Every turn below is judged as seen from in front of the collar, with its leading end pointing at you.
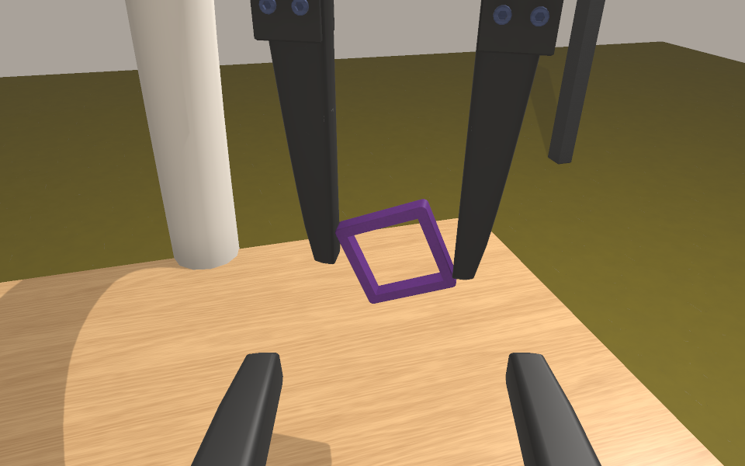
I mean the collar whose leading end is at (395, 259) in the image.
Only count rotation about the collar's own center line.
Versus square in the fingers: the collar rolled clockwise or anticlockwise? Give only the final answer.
anticlockwise
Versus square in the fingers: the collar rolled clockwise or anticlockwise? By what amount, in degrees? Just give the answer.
anticlockwise, 23°
